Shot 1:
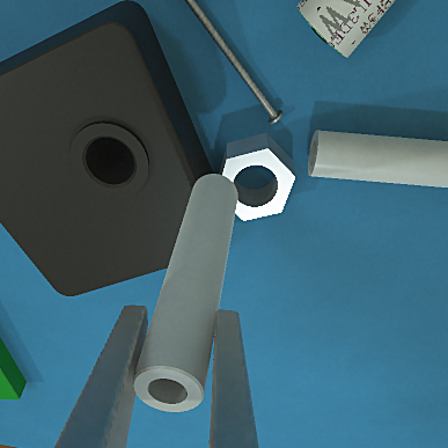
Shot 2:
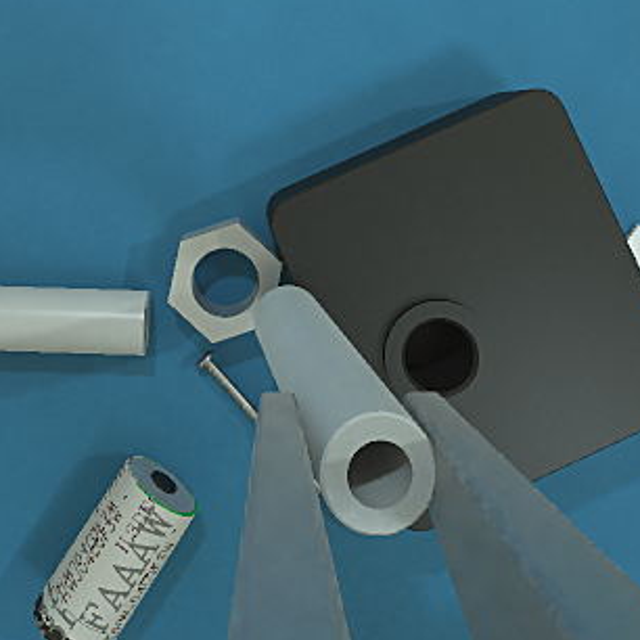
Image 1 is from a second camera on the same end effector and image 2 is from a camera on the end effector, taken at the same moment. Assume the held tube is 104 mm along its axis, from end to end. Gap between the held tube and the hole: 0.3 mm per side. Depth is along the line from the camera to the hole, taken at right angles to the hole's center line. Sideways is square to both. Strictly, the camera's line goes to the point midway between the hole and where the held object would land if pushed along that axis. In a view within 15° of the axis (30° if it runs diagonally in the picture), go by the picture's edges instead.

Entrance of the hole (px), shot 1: [109, 163]
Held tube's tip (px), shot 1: [214, 195]
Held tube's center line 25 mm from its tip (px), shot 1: [207, 228]
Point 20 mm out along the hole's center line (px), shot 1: [99, 187]
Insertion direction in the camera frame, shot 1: [0.04, -0.71, 0.70]
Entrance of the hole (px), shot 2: [440, 357]
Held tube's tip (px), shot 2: [287, 320]
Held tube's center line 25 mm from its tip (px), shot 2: [301, 344]
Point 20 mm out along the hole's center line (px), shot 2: [458, 379]
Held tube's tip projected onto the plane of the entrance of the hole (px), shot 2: [287, 318]
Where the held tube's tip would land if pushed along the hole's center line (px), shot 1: [215, 193]
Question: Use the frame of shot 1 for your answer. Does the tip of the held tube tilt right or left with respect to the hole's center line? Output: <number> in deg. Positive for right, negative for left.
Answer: +5
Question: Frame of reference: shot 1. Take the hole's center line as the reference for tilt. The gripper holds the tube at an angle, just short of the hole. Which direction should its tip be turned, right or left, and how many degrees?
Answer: Left, 5 degrees
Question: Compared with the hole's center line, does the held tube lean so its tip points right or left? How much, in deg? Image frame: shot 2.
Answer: 4° left
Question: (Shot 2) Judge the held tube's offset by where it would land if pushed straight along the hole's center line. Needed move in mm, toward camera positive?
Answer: -31.1 mm
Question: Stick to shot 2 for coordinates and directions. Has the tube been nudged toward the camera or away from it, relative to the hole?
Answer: Toward it
